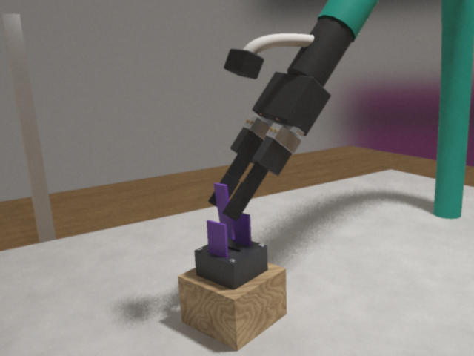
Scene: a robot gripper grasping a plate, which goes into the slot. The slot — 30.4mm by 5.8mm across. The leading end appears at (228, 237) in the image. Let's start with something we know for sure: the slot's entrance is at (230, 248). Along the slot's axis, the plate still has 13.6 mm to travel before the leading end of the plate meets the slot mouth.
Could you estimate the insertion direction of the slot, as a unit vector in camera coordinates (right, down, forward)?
[0.04, 0.97, 0.25]
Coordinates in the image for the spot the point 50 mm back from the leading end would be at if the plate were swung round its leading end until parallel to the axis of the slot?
(226, 195)
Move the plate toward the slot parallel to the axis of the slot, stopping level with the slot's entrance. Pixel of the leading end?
(228, 248)
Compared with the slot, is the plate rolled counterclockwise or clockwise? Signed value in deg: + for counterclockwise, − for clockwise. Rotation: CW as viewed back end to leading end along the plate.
-19
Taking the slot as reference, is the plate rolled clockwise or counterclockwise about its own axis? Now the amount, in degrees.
Clockwise, 19°
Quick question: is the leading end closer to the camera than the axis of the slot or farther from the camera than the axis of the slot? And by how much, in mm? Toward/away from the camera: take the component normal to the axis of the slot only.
Can't tell exactly from this view: probably between 10.0 mm closer and 2.0 mm farther. A closer look or another angle would help.
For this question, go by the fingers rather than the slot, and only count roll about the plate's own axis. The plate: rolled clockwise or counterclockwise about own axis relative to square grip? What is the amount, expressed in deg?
0°
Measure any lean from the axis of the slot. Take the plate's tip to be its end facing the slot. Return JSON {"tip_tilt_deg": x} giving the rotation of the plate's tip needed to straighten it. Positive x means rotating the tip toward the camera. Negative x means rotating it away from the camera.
{"tip_tilt_deg": -5}
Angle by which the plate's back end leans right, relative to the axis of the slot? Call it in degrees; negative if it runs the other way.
-6
